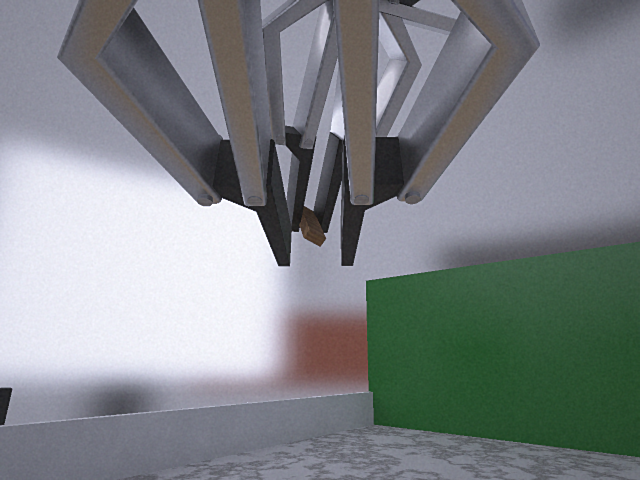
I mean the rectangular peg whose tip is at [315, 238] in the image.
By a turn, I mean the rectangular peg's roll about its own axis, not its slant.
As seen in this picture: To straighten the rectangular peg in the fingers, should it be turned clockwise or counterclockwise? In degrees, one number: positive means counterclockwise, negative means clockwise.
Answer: +24
